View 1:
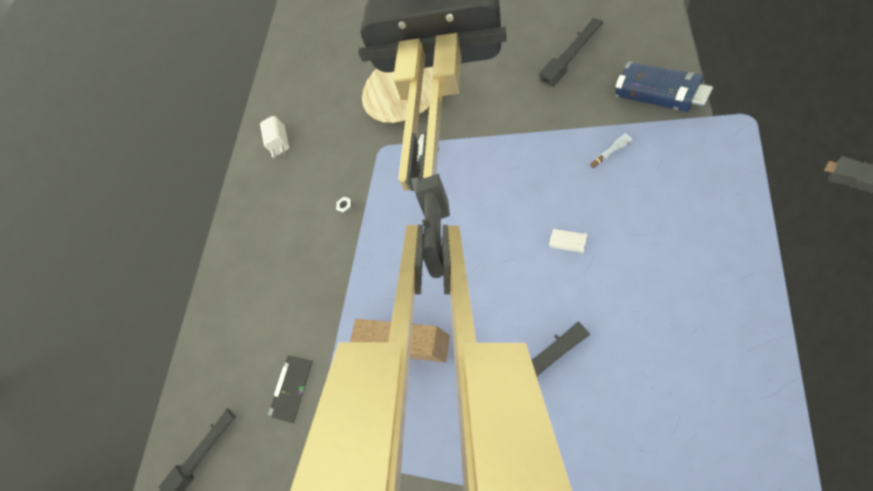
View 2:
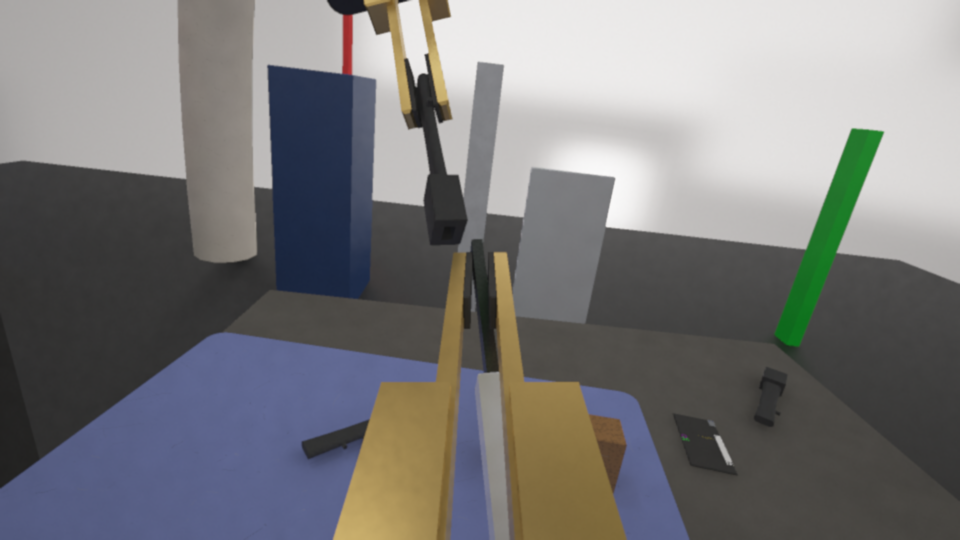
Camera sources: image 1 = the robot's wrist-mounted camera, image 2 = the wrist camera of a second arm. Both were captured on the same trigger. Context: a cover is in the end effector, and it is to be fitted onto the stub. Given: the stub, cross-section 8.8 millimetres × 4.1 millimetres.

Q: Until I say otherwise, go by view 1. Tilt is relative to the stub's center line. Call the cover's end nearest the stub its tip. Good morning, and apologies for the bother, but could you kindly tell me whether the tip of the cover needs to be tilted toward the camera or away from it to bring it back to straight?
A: Toward

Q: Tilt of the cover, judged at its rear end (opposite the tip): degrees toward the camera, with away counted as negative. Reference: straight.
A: 3°

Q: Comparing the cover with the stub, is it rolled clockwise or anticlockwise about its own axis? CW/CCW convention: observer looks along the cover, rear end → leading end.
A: Anticlockwise

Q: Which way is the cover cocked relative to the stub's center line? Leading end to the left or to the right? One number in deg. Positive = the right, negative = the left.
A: -3

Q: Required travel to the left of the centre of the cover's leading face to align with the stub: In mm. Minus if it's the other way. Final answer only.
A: 10.1

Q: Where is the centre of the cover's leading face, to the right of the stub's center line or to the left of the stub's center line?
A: Right

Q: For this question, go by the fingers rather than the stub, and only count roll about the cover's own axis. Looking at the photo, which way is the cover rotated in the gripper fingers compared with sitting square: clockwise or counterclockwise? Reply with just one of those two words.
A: counterclockwise
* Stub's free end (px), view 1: (416, 185)
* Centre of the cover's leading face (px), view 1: (433, 191)
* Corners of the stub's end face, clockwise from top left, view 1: (410, 178), (417, 177), (421, 191), (414, 193)
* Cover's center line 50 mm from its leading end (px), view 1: (432, 225)
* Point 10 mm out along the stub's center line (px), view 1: (414, 191)
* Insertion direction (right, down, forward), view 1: [0.06, -0.45, 0.89]
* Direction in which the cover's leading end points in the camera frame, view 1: [-0.01, -0.42, 0.91]
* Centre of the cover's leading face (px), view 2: (448, 233)
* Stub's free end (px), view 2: (476, 245)
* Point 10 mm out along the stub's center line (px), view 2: (473, 224)
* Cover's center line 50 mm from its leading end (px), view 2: (432, 140)
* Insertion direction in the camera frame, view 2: [0.10, 0.86, -0.50]
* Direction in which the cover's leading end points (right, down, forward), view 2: [0.18, 0.86, -0.48]
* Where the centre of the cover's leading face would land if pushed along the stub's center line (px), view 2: (449, 250)
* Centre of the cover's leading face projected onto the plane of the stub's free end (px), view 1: (434, 186)

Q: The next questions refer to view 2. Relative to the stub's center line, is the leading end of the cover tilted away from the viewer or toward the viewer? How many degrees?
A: Away, 1°
